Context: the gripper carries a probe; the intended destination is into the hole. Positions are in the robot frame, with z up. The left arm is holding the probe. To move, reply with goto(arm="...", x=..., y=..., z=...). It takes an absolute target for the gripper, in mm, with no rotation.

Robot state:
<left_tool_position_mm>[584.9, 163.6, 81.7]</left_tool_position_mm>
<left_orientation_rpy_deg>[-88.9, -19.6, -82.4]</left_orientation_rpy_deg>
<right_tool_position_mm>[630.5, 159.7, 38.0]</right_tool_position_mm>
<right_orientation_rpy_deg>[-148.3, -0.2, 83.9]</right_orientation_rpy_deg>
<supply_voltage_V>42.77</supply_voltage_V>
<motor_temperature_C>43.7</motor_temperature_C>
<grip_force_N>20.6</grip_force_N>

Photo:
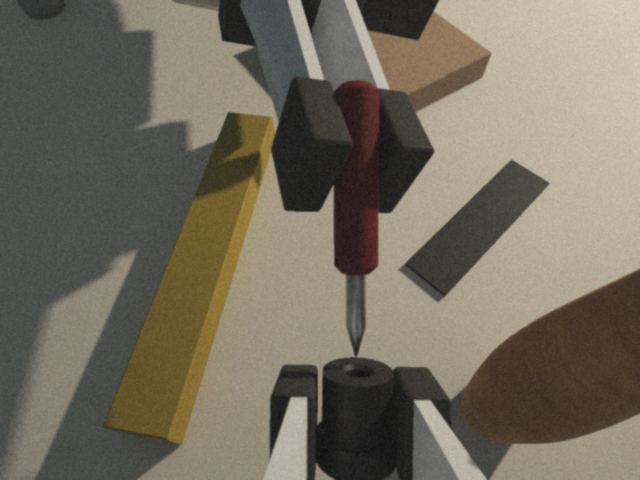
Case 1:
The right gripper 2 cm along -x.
goto(arm="right", x=610.5, y=159.7, z=38.0)

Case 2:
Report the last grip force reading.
20.6 N
